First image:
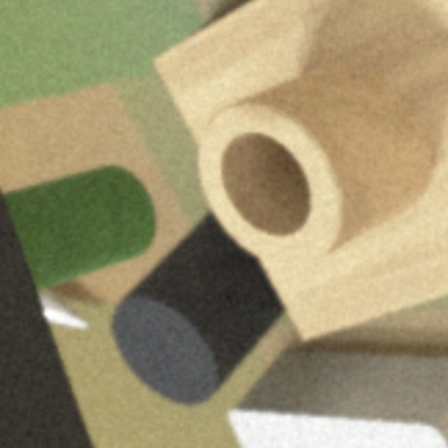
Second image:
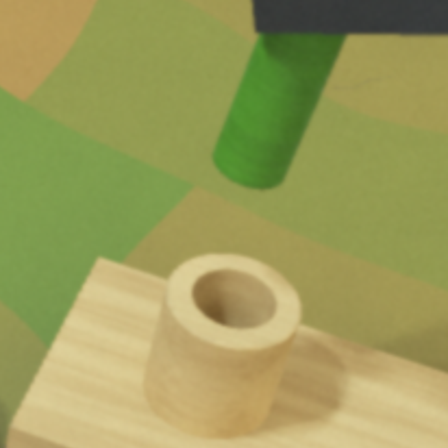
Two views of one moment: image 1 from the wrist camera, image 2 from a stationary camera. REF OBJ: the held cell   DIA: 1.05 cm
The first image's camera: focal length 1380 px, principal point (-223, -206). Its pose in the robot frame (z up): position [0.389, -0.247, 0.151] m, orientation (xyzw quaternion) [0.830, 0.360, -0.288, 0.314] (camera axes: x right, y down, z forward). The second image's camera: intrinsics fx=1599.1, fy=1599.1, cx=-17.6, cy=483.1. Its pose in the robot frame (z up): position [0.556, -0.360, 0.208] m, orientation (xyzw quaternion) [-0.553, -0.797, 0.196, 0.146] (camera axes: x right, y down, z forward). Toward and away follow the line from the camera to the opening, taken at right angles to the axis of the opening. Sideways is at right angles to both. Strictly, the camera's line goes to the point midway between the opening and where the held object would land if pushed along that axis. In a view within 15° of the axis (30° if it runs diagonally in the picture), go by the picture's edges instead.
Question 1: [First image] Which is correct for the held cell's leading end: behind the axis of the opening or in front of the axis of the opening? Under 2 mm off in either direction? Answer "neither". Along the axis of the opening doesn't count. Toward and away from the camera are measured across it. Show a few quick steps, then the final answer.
The first image: leading end at (120, 210), opening at (264, 184)
The second image: leading end at (247, 167), opening at (234, 298)
Let g be the gap along the axis, d the offset away from the first image's camera, and s the offset downward in the first image
s ≈ -4.0 mm
In the first image it looks 15.7 mm out along the axis: 0.66 g + 0.75 d + 0.01 s = 15.7
In the second image it looks -3.3 mm across the axis (right is positive): -1.0 d - 0.08 s = -3.3
Solving: g = 19.7 mm, d = 3.6 mm
Final answer: behind

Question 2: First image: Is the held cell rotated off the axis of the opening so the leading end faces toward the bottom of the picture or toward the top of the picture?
down

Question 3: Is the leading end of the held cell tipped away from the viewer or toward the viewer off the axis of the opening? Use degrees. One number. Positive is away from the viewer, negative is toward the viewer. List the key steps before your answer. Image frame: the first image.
Leading end at (120, 210)
10 mm back along its center line: (62, 228)
If it were straight, that would be at (60, 238)
The difference has a component of 5.5 px toward the viewer
At about 5.88 px/mm, that's 5.5 / 5.88 = 0.9 mm
Its tail end leans asin(0.9 / 10) = 5° that way, so its leading end points away from the viewer
Final answer: 5
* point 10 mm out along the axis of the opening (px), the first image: (212, 209)
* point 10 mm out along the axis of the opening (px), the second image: (250, 246)
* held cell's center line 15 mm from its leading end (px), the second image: (286, 74)
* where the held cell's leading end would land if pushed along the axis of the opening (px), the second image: (217, 273)
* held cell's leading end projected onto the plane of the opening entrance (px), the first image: (227, 162)

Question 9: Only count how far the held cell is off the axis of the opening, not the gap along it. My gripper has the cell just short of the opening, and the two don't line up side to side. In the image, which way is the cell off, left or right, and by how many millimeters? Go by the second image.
Left, 3.3 mm

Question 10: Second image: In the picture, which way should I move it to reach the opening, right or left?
right

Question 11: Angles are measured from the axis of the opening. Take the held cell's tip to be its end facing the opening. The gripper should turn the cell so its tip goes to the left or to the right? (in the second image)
So the tip goes to the right.

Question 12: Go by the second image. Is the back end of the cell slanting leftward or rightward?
It slants rightward.
